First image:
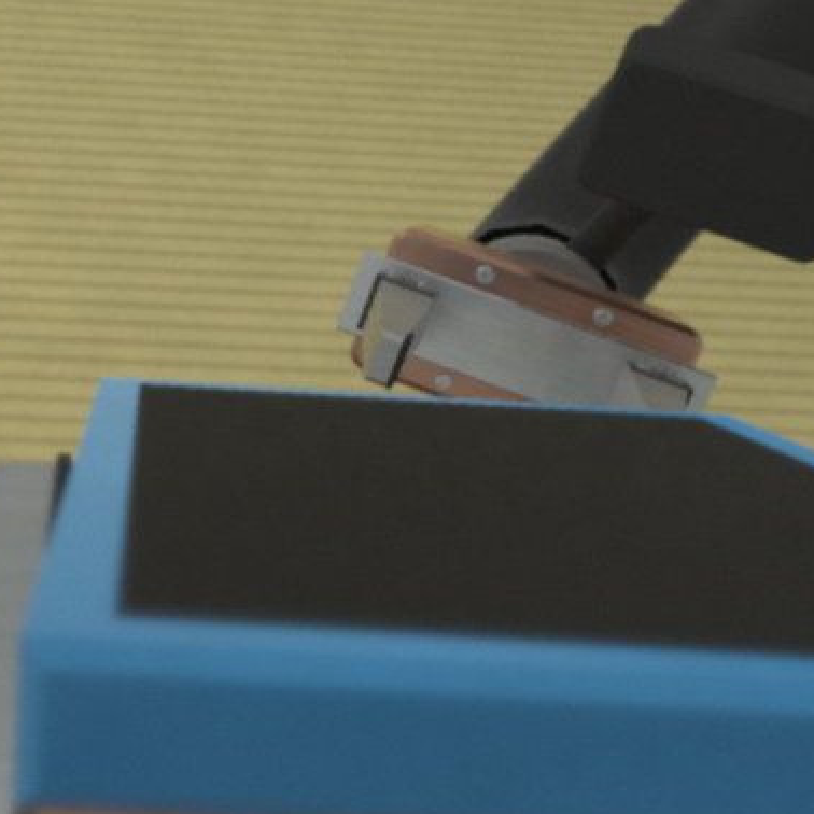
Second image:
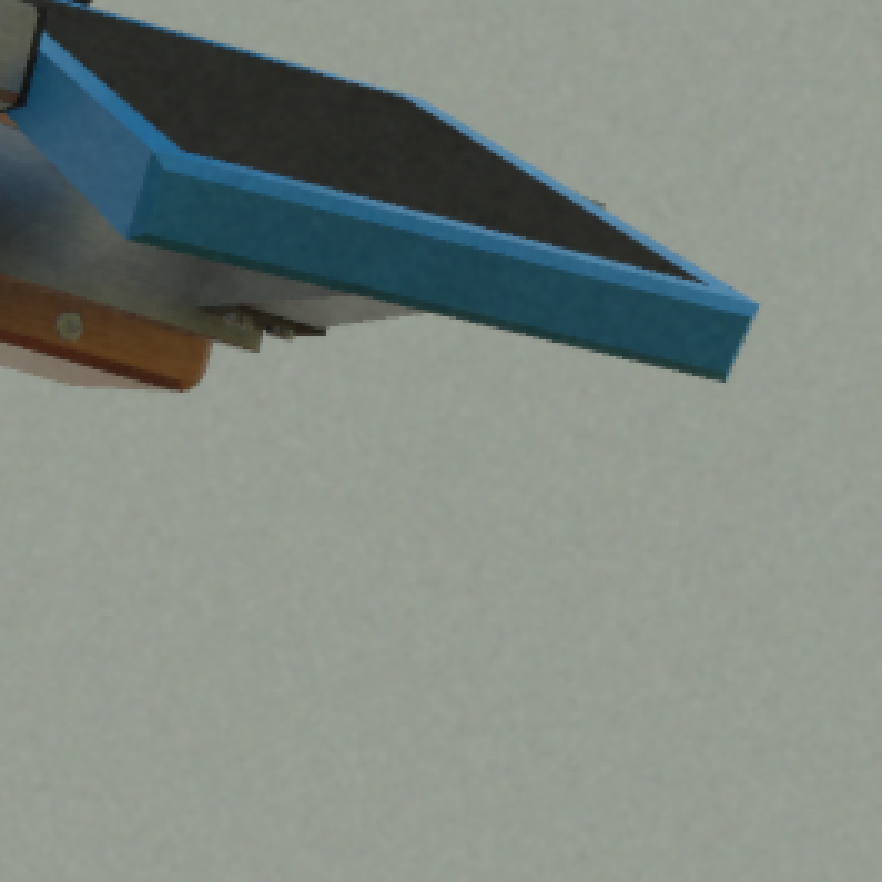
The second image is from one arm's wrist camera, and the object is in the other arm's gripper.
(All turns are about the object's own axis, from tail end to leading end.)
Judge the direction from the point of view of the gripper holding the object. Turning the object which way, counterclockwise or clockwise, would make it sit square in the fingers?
counterclockwise

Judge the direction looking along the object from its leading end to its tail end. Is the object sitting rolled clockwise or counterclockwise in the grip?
counterclockwise
